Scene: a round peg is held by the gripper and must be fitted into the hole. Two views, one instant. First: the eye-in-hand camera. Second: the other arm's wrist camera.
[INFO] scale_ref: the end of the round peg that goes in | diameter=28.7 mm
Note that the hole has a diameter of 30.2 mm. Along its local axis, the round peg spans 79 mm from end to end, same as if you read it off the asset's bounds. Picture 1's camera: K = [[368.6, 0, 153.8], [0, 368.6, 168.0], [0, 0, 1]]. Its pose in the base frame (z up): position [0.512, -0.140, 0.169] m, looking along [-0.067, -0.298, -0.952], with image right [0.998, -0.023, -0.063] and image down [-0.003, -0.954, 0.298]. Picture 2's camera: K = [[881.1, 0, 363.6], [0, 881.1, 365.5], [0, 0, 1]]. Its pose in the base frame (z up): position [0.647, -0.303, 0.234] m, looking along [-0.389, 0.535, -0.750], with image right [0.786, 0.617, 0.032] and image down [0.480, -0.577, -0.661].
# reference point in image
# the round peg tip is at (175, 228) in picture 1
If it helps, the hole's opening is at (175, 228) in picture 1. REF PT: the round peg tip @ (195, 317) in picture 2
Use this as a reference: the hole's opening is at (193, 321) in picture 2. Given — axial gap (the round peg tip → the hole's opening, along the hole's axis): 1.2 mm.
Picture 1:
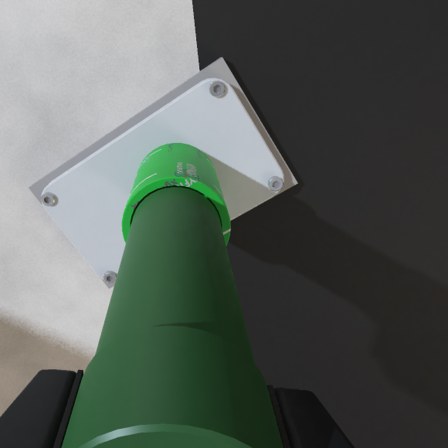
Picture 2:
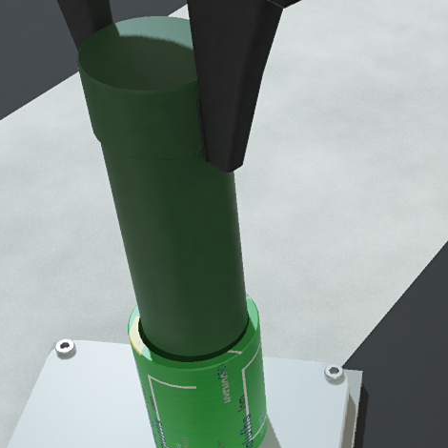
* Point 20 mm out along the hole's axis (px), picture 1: (175, 261)
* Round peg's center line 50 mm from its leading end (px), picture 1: (174, 345)
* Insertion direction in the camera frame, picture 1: [0.06, -0.30, 0.95]
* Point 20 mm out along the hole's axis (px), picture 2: (185, 266)
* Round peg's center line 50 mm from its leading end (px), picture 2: (170, 165)
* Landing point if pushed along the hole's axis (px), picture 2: (195, 320)
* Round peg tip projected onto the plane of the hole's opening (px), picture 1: (175, 226)

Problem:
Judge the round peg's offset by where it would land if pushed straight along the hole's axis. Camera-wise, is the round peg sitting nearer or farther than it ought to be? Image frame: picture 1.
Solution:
nearer

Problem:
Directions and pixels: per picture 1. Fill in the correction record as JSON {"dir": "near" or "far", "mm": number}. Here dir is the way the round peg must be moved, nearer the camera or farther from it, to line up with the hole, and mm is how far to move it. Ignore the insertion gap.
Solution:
{"dir": "far", "mm": 1}

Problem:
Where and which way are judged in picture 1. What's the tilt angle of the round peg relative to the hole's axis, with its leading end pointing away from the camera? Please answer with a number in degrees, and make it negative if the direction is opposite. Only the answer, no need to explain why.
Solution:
0
